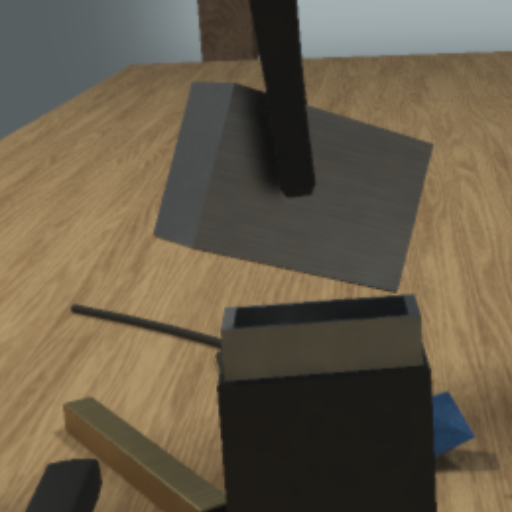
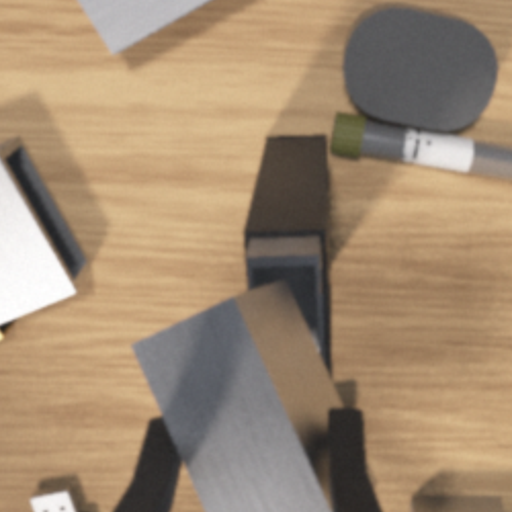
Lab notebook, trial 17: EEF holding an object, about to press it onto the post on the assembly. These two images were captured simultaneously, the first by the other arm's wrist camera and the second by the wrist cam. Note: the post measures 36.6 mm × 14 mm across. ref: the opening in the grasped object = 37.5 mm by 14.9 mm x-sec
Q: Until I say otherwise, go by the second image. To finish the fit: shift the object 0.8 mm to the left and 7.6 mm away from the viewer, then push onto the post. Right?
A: Not yet. That move goes the wrong way. Swing the object's back end 15.4° to the right and 16.1° away from the viewer, pivoting on its leading end. Roll it 25.5° clockwise, as seen from its back end. Shift the object 0.8 mm to the left and 7.6 mm toward the viewer. Then guide it straight on.

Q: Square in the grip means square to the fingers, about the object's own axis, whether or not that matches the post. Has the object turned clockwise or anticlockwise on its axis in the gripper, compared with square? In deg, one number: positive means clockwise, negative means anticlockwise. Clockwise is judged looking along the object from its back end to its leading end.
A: -23.4
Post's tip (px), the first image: [321, 311]
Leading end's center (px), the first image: [277, 265]
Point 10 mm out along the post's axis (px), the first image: [318, 260]
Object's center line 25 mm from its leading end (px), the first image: [309, 136]
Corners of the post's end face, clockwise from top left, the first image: [224, 307], [414, 293], [421, 315], [220, 330]
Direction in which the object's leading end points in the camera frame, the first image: [-0.23, 0.97, -0.06]
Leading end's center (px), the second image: [287, 400]
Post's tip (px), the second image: [287, 341]
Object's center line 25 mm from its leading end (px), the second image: [244, 433]
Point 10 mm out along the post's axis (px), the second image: [285, 365]
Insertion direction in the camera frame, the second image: [-0.06, -0.33, 0.94]
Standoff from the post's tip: 9.5 mm
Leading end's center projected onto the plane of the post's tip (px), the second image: [288, 376]
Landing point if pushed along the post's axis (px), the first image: [280, 314]

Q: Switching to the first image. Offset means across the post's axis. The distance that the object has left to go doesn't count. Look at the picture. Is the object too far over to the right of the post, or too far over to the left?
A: left

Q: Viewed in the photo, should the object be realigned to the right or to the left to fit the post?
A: Right

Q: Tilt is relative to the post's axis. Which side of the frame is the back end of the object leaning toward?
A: Right

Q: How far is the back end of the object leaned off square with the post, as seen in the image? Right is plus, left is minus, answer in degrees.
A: 17.5°
